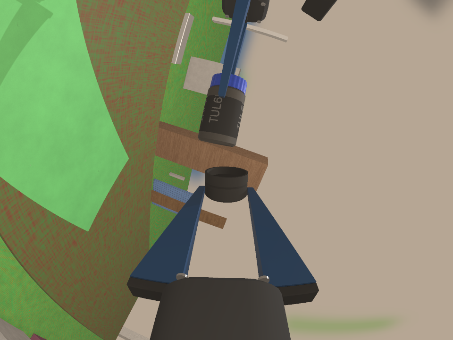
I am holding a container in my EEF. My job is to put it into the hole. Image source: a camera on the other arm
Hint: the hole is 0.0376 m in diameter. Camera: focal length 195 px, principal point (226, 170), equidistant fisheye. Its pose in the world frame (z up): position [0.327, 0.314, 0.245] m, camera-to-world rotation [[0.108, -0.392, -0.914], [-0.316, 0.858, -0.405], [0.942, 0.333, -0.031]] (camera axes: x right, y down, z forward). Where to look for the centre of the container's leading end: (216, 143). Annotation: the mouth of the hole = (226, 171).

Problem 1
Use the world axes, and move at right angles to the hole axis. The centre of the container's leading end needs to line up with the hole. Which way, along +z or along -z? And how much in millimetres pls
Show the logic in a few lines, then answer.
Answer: Move right ≈ 10.4 mm, along [0.07, -0.31, 0.95]
Move to the far side ≈ -2.8 mm, along [-0.79, -0.60, -0.13]
z: 10.4 × 0.95 + -2.8 × -0.13 = 10.2 mm
Answer: 10.2 mm +z

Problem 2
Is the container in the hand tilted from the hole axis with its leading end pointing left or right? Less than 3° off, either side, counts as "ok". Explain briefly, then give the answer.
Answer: Leading end at (216, 143)
50 mm back along its center line: (226, 93)
If it were straight, that would be at (217, 90)
The difference has a component of 9.3 px right
At about 1.07 px/mm, that's 9.3 / 1.07 = 8.7 mm
Its back end leans asin(8.7 / 50) = 10° that way, so its leading end points left
Answer: Left

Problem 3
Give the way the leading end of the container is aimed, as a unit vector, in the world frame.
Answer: [-0.48, 0.87, 0.13]

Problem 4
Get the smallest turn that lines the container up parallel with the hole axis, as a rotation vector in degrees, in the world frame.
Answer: [9, 3, 10]

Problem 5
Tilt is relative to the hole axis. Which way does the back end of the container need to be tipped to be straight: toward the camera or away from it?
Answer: The back end needs to be tipped toward the camera.

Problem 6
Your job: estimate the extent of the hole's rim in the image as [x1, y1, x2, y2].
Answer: [206, 166, 246, 177]

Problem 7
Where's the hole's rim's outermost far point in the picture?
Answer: (226, 166)

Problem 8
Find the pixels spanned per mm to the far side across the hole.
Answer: 0.3

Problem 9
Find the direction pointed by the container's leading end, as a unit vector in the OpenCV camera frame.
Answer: [-0.20, 0.98, 0.08]

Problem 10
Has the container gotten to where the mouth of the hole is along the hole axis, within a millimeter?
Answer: No

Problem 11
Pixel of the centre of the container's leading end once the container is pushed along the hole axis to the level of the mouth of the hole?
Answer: (215, 170)
